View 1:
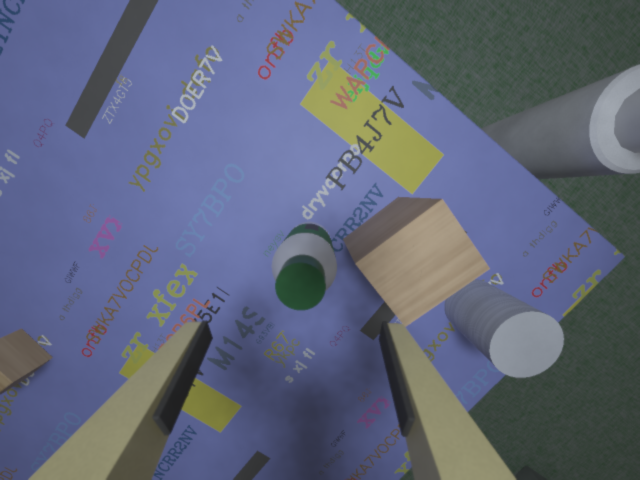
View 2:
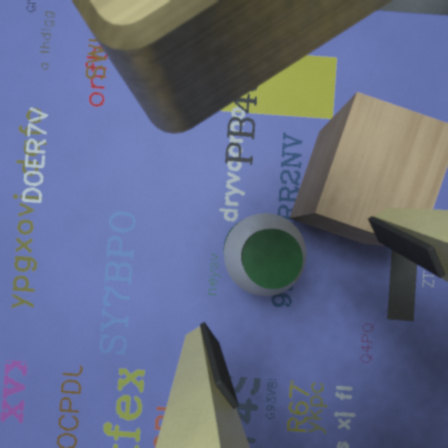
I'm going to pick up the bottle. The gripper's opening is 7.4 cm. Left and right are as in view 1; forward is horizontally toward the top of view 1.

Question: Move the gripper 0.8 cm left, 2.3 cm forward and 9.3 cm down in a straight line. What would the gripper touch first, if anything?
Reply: The block
